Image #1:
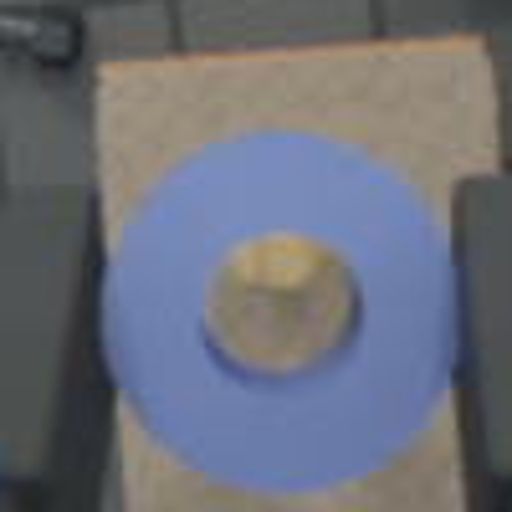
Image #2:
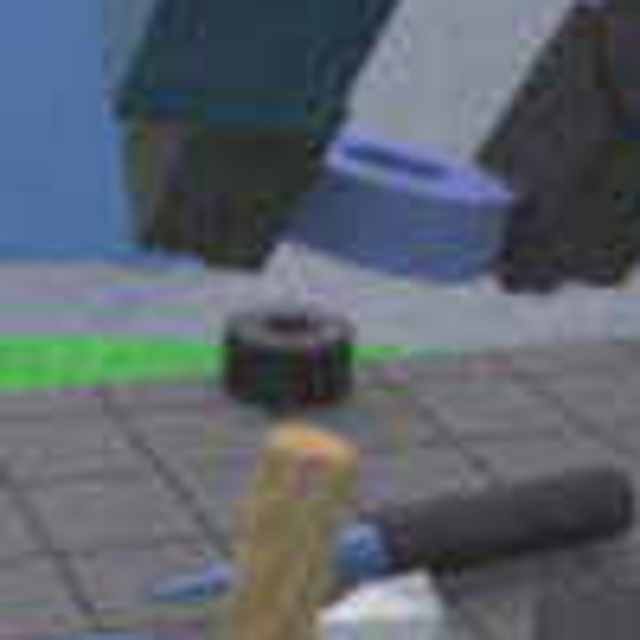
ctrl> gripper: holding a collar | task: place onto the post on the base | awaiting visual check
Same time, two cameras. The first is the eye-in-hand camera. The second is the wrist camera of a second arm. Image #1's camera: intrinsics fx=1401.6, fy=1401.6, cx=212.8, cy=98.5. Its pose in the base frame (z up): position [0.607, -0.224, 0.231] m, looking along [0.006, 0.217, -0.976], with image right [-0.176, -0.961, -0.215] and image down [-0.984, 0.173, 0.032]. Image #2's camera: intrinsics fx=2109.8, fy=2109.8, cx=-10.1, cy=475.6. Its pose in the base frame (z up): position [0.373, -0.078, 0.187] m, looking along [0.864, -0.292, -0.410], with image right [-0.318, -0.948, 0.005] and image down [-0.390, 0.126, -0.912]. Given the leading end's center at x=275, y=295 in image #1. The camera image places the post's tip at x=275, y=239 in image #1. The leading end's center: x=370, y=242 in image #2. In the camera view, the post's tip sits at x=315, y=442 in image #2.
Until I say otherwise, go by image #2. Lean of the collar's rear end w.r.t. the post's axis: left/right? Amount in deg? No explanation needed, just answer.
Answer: 3° right
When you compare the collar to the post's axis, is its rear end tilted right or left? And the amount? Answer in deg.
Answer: 3° right
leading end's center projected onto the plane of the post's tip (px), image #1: x=275, y=255
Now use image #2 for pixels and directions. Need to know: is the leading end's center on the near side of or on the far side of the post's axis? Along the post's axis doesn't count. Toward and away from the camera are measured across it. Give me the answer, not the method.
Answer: near side
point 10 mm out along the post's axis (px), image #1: x=275, y=251
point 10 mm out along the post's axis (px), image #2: x=333, y=368
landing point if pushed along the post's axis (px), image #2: x=319, y=447
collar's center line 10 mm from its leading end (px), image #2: x=394, y=162
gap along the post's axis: 27 mm
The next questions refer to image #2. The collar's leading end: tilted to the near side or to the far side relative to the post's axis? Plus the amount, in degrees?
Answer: 1° to the near side
